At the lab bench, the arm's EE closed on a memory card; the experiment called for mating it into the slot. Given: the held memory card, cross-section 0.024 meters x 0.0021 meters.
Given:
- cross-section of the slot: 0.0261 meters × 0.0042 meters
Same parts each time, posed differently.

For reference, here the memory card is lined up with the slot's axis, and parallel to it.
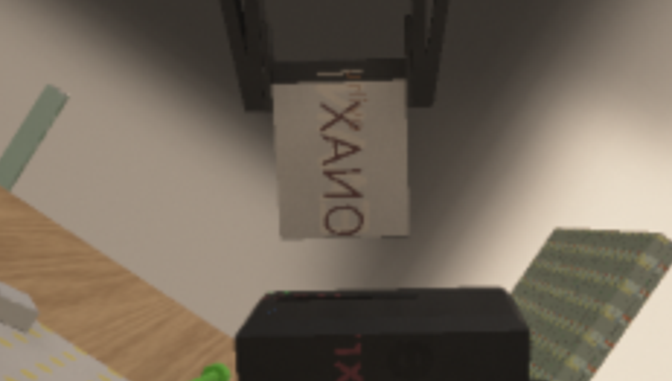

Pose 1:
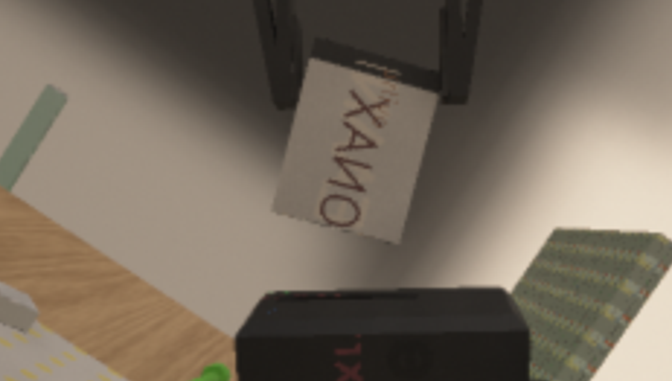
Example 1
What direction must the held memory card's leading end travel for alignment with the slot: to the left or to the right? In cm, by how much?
Right, 0.17 cm

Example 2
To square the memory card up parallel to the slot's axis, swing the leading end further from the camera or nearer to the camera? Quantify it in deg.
Further, 9 degrees
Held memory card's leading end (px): (335, 228)
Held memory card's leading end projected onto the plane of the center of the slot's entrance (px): (337, 301)
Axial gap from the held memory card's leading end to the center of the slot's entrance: 1.36 cm

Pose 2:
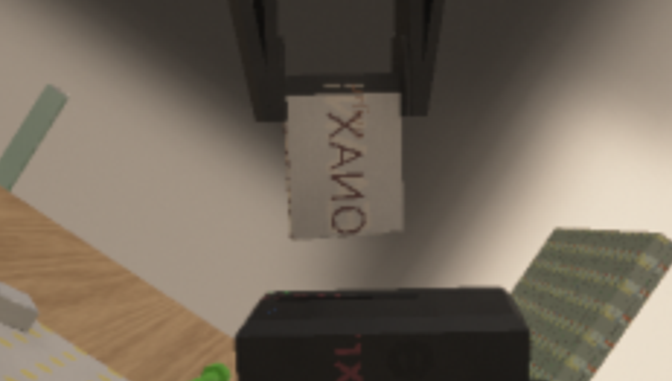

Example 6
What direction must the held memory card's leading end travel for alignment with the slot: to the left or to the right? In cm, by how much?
Left, 0.05 cm

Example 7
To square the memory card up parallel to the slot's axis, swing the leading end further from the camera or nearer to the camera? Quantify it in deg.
0 degrees
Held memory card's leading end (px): (347, 235)
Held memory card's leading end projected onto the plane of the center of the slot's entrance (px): (349, 279)
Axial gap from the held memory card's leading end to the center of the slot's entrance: 0.92 cm

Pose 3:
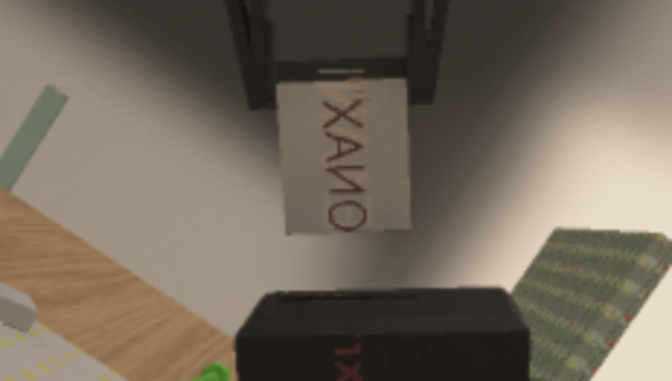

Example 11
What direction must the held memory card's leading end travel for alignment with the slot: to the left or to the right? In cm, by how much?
Left, 0.08 cm

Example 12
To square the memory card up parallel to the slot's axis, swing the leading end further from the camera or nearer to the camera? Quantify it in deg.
Nearer, 1 degree
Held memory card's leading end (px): (348, 231)
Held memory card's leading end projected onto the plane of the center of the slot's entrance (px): (350, 291)
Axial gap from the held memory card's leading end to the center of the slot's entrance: 1.16 cm
